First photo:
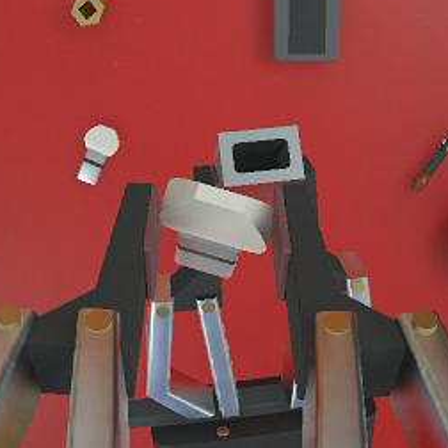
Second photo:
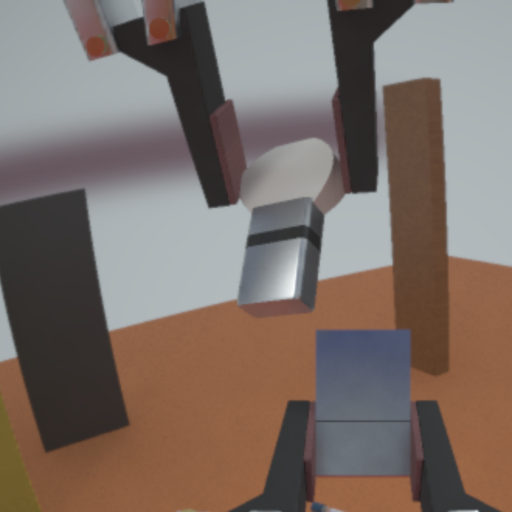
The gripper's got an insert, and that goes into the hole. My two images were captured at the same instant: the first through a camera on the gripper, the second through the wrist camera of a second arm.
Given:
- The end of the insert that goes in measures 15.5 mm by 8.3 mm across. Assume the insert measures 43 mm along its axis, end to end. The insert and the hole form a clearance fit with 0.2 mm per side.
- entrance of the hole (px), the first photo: (261, 155)
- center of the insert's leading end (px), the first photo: (206, 257)
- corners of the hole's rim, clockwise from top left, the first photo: (231, 143), (287, 137), (291, 167), (234, 173)
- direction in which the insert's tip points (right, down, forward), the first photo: [-0.07, 0.45, 0.89]
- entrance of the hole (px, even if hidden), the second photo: (362, 333)
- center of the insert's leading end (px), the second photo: (274, 308)
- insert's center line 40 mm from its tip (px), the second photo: (297, 154)
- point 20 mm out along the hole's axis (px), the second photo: (362, 256)
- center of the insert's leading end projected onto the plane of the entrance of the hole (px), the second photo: (274, 318)
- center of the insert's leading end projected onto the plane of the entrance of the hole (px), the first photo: (205, 258)
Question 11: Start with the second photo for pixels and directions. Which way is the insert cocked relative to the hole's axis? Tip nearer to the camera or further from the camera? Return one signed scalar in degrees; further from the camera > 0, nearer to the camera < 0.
-12
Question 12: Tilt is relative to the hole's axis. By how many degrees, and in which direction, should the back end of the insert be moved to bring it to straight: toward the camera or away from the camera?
12°, toward the camera
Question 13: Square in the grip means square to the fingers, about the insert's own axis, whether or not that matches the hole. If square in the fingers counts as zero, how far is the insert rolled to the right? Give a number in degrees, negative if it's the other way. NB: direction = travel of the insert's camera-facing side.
-16
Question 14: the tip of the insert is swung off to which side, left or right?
left
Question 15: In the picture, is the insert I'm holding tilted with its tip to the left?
Yes
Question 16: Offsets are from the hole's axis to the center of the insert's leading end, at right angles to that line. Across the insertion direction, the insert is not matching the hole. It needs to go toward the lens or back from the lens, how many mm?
Back from the lens, 25 mm.
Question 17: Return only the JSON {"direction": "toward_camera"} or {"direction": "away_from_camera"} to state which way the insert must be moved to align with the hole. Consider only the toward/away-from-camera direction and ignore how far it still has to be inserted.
{"direction": "away_from_camera"}
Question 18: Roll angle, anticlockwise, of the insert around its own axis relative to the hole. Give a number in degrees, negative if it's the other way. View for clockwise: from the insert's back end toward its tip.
-23
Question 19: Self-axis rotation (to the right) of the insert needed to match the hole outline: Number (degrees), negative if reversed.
+23
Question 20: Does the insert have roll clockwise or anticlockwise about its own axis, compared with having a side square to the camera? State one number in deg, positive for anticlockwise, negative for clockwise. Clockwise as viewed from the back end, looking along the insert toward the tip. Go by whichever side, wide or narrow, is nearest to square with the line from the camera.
-33
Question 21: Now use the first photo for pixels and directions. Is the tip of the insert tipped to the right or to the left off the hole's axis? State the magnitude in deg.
left, 3 deg
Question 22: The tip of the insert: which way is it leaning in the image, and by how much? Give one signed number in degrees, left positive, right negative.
3°
